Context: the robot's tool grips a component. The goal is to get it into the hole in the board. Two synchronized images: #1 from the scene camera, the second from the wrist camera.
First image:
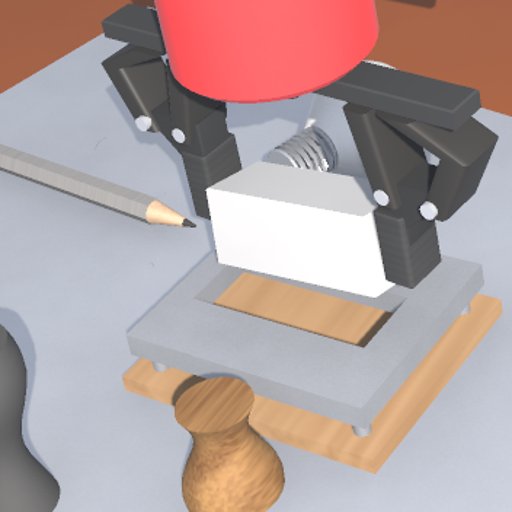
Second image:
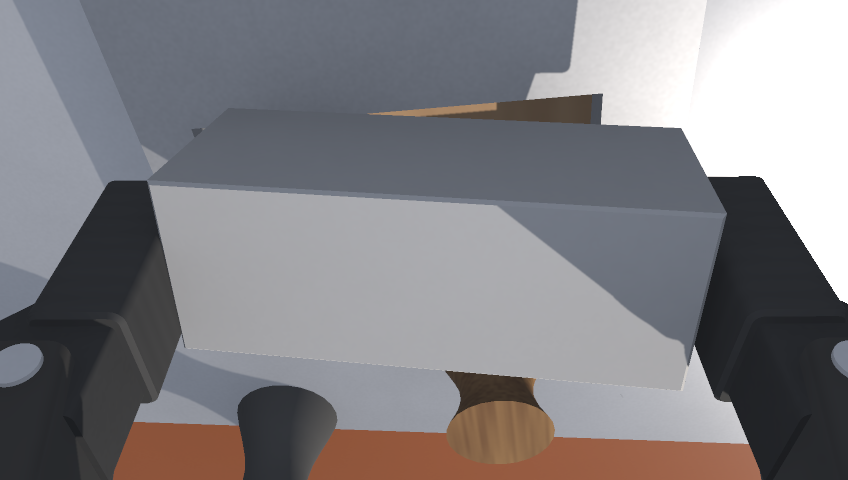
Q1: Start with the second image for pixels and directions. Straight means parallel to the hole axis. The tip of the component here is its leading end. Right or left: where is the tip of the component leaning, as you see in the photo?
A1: right
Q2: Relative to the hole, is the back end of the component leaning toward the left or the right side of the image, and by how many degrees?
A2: Toward the left side, 7 degrees
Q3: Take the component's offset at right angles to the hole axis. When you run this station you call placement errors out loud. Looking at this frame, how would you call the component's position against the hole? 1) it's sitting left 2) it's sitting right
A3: 2
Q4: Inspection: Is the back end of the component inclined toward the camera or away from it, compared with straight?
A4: The back end is inclined 10° toward the camera.
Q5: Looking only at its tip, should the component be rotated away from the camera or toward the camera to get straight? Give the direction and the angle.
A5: Toward the camera, 10°
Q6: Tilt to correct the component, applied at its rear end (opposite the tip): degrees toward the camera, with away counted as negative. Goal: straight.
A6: -10°
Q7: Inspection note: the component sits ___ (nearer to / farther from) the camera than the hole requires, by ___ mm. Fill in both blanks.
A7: Nearer to, 5.0 mm
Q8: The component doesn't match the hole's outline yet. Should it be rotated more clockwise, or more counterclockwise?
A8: It should be rotated more counterclockwise.
